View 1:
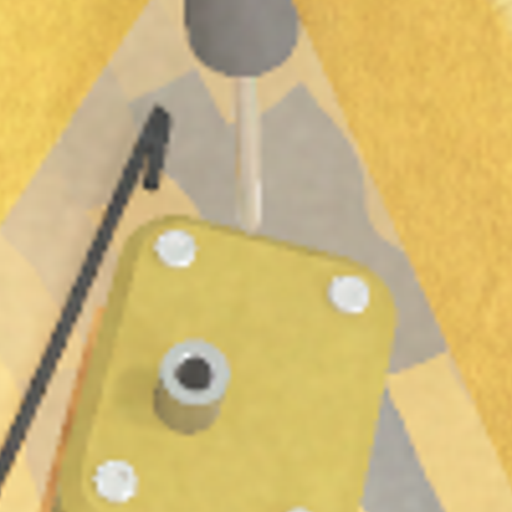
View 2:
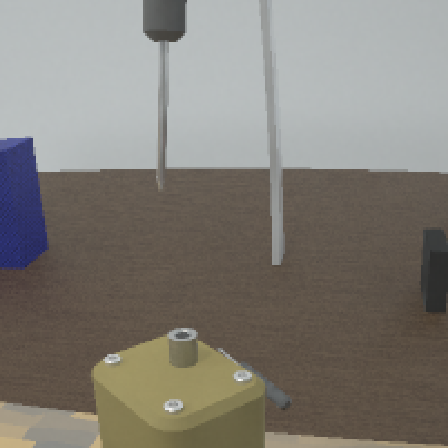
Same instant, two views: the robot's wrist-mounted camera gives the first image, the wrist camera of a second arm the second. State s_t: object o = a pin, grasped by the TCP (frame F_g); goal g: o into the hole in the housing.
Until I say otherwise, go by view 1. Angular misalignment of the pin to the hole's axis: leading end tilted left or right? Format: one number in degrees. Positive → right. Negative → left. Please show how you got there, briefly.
Leading end at (250, 235)
30 mm back along its center line: (243, 50)
If it were straight, that would be at (302, 56)
The difference has a component of 58.2 px left
At about 12.72 px/mm, that's 58.2 / 12.72 = 4.6 mm
Its upper end leans asin(4.6 / 30) = 9° that way, so its leading end points right
=> 9
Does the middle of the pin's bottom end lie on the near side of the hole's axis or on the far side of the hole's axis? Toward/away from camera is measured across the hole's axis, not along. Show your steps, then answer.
View 1: leading end at (250, 235), hole at (195, 372)
View 2: leading end at (160, 190), hole at (182, 334)
Let g be the gap along the axis, d the offset away from view 1's camera, and s the offset to the right in view 1
s ≈ 1.4 mm
In view 1 it looks 12.4 mm out along the axis: 0.44 g + 0.9 d - 0.01 s = 12.4
In view 2 it looks 30.3 mm out along the axis: 0.89 g - 0.39 d - 0.24 s = 30.3
Solving: g = 33.3 mm, d = -2.5 mm
=> near side
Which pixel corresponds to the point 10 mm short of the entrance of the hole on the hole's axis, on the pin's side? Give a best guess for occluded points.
(208, 326)
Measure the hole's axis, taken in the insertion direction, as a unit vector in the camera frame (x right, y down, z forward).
[-0.14, 0.63, 0.76]
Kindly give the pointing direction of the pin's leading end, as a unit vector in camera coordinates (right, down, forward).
[0.02, 0.64, 0.76]
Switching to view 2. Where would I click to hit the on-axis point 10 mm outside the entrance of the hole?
(180, 294)
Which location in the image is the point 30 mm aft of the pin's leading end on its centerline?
(164, 47)
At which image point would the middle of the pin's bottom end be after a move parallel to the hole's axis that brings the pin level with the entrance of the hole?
(171, 332)
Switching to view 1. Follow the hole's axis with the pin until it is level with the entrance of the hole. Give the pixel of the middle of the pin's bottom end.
(202, 398)
